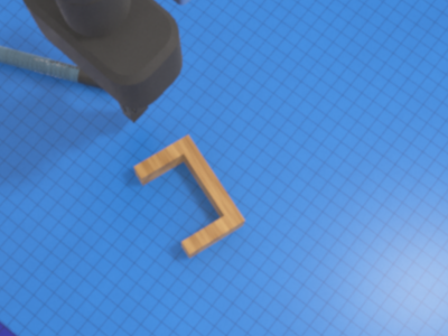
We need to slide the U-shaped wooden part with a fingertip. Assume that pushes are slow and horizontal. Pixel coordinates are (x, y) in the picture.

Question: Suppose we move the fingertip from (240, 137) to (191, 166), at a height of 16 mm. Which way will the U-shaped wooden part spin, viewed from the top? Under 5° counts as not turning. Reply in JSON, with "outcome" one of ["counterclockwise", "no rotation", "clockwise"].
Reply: {"outcome": "counterclockwise"}
